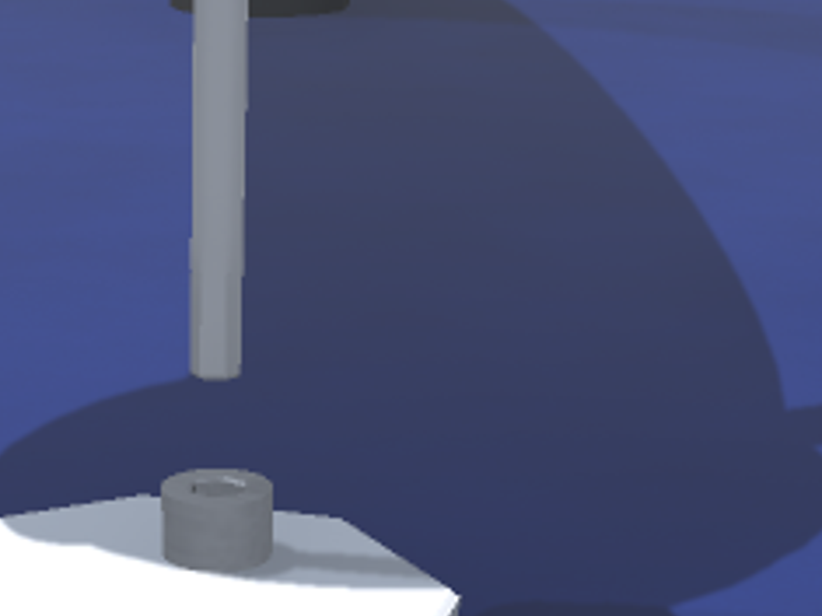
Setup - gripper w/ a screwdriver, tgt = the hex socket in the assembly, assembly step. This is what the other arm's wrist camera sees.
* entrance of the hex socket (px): (217, 486)
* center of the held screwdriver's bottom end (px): (215, 376)
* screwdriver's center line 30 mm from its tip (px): (220, 43)
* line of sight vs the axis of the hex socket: 71°
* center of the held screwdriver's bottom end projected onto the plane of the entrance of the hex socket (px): (215, 479)
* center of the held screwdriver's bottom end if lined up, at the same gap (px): (216, 382)
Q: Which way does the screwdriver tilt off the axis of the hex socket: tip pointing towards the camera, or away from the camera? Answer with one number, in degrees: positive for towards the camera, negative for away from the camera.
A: +7
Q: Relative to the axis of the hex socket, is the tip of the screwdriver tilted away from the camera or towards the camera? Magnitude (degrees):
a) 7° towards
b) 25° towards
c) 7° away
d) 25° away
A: a
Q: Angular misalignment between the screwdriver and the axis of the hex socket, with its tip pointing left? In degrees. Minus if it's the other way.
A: +1
